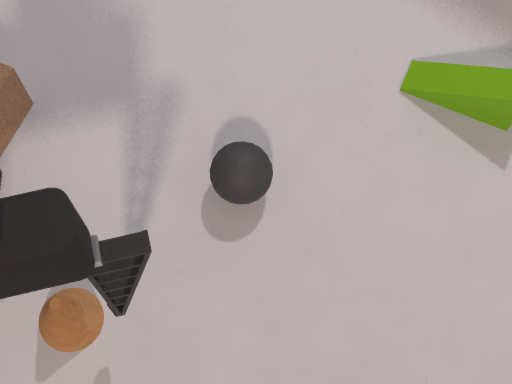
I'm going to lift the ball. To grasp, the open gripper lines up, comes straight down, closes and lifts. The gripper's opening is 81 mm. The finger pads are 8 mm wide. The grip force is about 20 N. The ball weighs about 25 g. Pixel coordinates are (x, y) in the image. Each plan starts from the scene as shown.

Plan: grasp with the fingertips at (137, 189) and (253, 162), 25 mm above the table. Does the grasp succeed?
No

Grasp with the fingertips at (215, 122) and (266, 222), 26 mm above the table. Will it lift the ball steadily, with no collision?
Yes
